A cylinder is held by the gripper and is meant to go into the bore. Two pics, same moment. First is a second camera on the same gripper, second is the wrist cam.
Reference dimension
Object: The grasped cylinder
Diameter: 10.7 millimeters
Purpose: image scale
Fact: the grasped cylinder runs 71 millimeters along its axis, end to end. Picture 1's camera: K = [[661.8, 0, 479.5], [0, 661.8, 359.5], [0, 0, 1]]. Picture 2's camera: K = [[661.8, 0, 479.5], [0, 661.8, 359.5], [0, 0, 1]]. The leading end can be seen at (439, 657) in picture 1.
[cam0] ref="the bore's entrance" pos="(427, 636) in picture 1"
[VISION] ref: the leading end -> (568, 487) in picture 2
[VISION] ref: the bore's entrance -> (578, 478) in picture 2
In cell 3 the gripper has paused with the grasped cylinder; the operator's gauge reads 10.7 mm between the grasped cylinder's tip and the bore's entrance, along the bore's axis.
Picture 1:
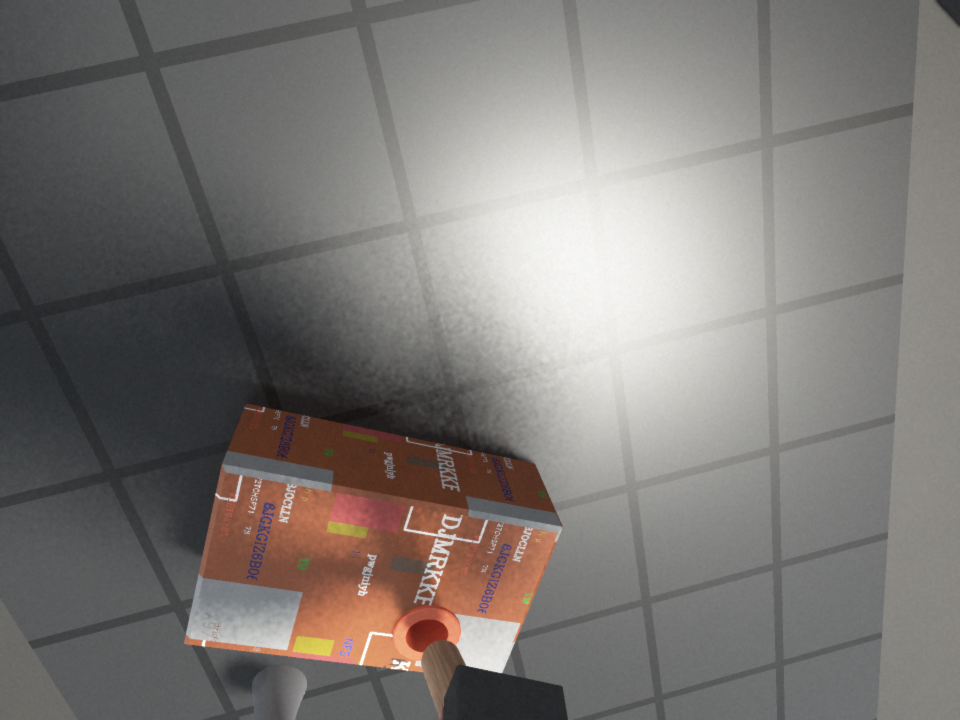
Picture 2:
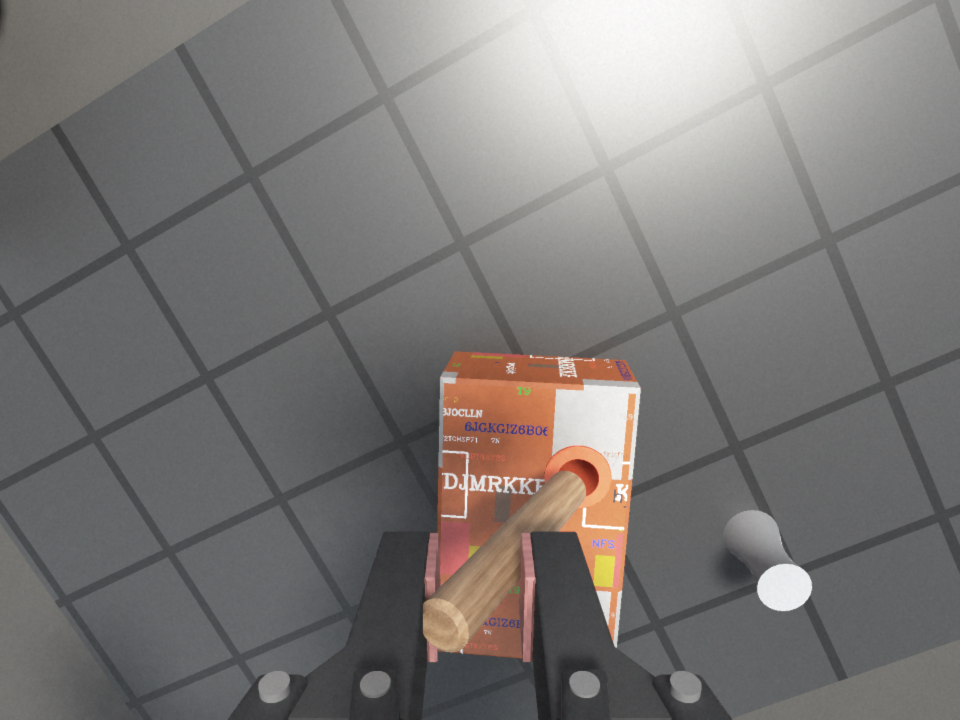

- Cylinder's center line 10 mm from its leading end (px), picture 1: (447, 675)
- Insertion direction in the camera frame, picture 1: [-0.15, -0.37, 0.92]
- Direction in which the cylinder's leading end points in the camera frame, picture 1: [-0.25, -0.01, 0.97]
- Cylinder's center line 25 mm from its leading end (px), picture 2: (534, 525)
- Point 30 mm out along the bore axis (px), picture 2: (584, 527)
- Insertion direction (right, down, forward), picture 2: [0.09, -0.23, 0.97]
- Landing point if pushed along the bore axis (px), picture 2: (567, 472)
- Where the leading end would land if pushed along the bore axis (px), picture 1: (436, 628)

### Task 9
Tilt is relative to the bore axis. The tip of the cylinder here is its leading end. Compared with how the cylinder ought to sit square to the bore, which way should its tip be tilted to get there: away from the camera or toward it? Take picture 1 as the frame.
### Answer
Toward it

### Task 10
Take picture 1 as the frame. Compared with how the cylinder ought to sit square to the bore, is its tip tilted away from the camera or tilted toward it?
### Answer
Away from the camera

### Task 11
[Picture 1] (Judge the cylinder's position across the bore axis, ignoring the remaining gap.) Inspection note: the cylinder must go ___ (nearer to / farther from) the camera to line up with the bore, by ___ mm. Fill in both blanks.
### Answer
Farther from, 2 mm

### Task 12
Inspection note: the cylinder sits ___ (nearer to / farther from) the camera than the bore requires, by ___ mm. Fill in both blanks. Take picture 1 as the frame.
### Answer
Nearer to, 2 mm

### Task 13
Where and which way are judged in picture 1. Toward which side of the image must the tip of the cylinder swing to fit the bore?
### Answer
Right

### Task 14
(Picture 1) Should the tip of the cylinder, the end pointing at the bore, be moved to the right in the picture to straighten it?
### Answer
Yes

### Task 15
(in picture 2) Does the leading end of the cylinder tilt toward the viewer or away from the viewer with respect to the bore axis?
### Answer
Away

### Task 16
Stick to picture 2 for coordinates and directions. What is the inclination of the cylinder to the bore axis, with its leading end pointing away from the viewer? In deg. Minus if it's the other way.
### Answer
+4
